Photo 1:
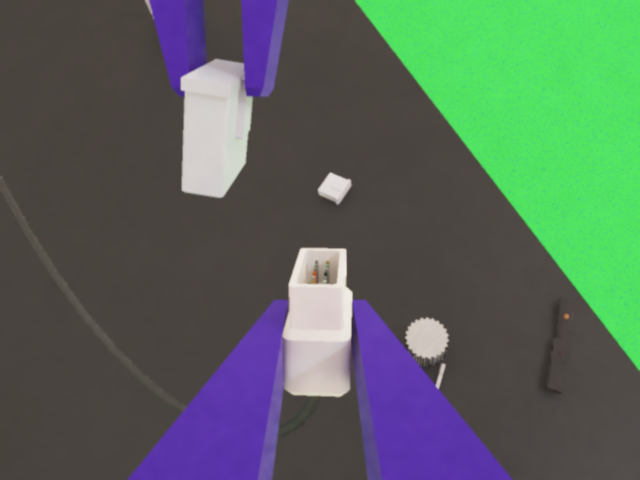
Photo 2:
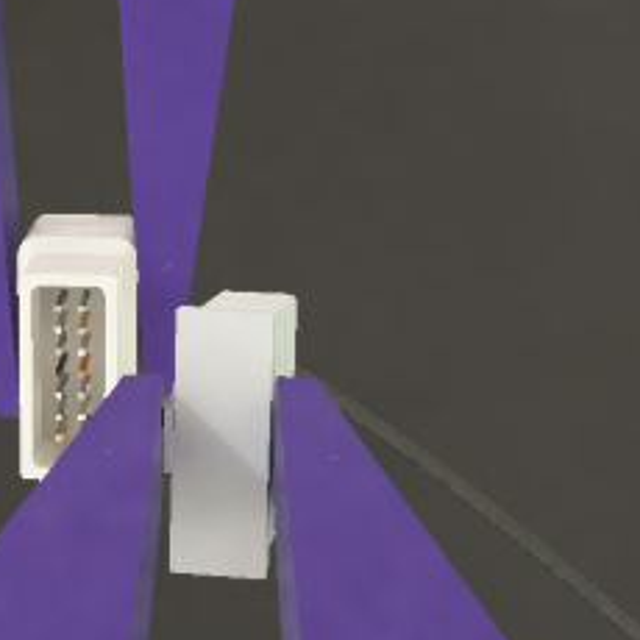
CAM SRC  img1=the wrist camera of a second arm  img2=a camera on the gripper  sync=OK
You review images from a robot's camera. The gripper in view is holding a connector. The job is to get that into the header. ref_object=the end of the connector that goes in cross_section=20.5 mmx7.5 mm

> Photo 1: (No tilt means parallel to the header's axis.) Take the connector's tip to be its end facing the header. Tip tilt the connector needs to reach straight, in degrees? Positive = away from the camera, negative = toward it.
-10°

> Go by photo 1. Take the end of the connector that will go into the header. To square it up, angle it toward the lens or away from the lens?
Toward the lens

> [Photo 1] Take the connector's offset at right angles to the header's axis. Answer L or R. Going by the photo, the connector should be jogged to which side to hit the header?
R

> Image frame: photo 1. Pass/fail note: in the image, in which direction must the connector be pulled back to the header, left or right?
Right

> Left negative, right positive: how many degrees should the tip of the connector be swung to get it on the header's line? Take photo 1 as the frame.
8°

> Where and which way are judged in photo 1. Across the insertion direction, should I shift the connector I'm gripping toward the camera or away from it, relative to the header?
I should shift it away from the camera.

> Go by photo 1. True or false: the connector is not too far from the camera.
True

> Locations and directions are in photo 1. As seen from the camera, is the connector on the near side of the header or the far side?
near
